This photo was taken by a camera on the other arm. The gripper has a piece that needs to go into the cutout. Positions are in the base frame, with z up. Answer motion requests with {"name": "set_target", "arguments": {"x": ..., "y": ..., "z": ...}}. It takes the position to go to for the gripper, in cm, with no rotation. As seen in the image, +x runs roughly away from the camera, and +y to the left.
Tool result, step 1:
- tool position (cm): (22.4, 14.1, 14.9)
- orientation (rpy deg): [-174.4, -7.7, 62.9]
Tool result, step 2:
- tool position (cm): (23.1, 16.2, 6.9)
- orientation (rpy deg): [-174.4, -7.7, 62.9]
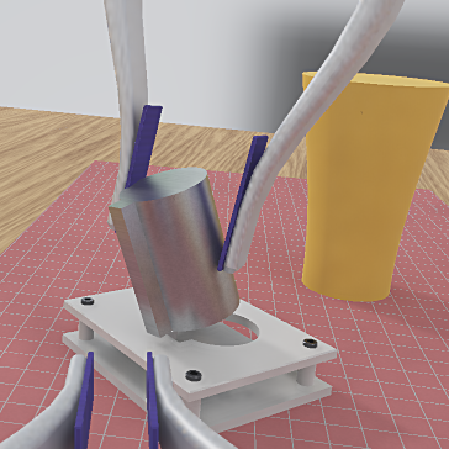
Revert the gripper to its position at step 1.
{"name": "set_target", "arguments": {"x": 22.4, "y": 14.1, "z": 14.9}}
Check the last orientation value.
[-174.4, -7.7, 62.9]
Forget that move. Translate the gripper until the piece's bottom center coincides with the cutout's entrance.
{"name": "set_target", "arguments": {"x": 23.5, "y": 15.5, "z": 6.2}}
